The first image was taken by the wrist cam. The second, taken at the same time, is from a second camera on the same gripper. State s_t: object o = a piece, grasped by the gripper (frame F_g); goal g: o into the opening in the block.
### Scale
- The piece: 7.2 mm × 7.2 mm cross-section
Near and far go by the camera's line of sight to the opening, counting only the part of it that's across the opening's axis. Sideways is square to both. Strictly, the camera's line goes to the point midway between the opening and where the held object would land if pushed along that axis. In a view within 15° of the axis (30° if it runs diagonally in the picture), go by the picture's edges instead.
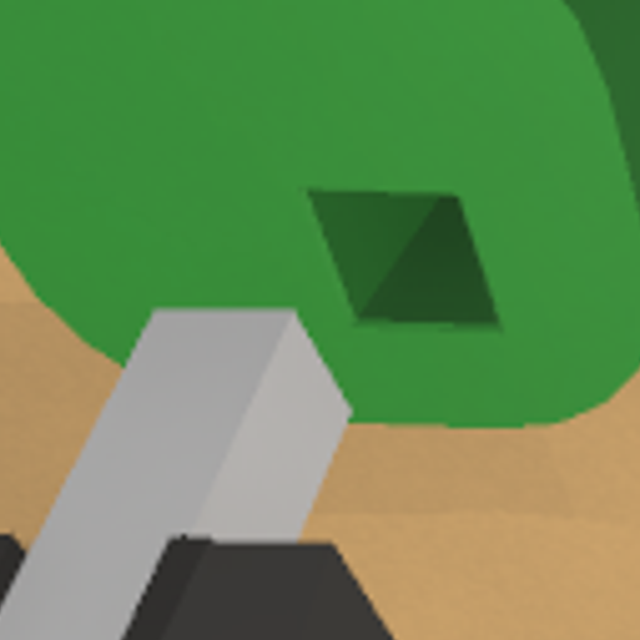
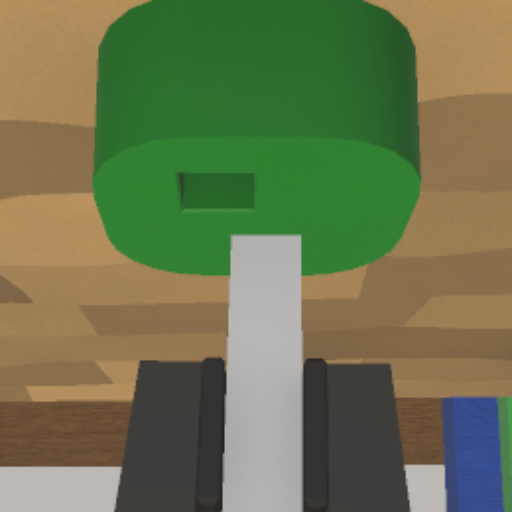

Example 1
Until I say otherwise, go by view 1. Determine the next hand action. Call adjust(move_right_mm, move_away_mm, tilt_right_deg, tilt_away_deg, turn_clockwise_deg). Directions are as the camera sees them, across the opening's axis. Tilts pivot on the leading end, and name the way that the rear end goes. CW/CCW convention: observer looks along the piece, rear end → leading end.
adjust(3.0, -4.6, -7, -6, 2)
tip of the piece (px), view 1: (255, 362)
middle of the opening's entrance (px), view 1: (403, 262)
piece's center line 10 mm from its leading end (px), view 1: (189, 504)
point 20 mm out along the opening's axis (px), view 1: (249, 489)
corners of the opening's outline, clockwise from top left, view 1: (303, 192), (455, 198), (497, 328), (353, 323)
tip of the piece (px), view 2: (266, 255)
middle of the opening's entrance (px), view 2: (217, 193)
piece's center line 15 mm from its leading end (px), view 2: (264, 381)
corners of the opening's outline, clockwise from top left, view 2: (178, 174), (255, 174), (253, 211), (183, 211)
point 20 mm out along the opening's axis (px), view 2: (215, 367)
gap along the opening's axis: 7.9 mm
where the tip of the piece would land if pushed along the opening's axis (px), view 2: (266, 188)
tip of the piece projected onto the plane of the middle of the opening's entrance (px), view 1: (315, 279)
